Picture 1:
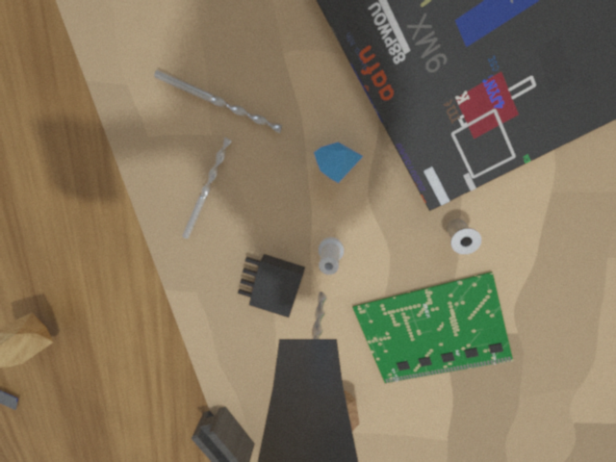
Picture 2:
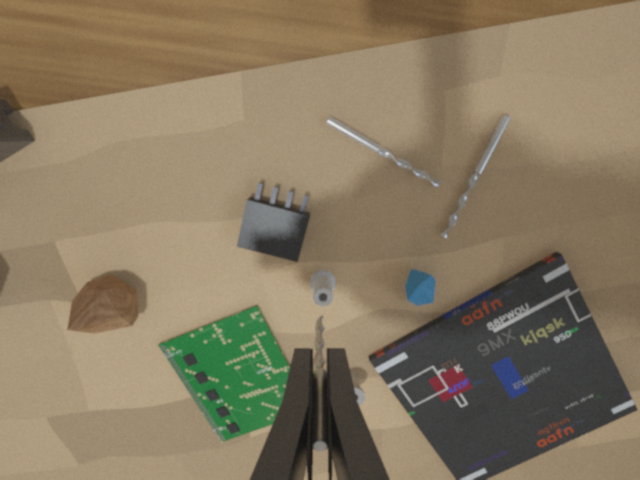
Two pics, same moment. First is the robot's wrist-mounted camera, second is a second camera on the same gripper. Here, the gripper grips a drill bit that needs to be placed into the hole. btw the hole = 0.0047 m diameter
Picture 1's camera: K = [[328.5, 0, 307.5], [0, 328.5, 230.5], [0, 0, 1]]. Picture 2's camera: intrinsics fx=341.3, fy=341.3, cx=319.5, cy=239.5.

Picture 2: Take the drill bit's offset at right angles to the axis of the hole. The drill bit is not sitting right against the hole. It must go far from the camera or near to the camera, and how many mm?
Far from the camera, by 0.8 mm.
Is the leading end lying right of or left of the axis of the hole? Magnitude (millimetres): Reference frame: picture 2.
1.5 mm left
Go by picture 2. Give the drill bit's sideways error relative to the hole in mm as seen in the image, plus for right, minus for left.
-1.5 mm
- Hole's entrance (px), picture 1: (328, 266)
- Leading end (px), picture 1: (323, 294)
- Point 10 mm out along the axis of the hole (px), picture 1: (327, 277)
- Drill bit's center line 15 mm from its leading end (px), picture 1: (319, 315)
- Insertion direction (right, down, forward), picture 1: [0.13, -0.41, 0.90]
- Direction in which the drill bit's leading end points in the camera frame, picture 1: [0.13, -0.41, 0.90]
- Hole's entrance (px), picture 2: (323, 297)
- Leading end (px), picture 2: (320, 318)
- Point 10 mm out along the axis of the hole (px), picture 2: (323, 307)
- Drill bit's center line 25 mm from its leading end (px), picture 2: (320, 352)
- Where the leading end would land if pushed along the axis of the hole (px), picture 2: (320, 296)
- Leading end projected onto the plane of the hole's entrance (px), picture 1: (326, 269)
